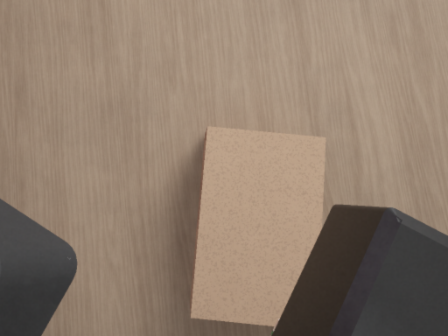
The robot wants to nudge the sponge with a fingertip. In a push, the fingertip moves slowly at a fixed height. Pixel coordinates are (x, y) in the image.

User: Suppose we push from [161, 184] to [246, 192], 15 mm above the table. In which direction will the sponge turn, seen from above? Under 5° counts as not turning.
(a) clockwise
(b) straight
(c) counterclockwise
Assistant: a
